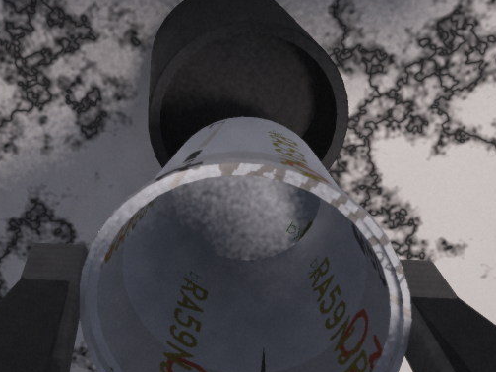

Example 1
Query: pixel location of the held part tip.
[244, 191]

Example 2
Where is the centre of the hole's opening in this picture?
[247, 120]

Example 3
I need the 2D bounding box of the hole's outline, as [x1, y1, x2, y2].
[160, 33, 335, 201]

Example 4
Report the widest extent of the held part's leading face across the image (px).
158 px

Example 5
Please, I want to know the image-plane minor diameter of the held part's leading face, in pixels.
144 px

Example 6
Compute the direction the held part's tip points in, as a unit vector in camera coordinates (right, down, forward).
[0.16, -0.31, 0.94]

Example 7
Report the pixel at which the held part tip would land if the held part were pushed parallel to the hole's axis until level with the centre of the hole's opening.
[240, 173]

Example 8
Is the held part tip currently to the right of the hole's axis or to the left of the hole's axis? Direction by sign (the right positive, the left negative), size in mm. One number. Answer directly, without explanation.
-5.1

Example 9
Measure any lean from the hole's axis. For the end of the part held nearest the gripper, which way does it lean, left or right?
left

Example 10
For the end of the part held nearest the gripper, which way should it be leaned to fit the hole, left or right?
right

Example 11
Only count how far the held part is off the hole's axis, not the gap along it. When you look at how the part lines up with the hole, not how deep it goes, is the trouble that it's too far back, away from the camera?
Yes

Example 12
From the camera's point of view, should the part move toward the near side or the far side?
Toward the near side.

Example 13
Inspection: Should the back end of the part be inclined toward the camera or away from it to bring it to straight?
The back end should be inclined 3° away from the camera.

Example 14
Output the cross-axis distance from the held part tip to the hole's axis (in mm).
12.5 mm
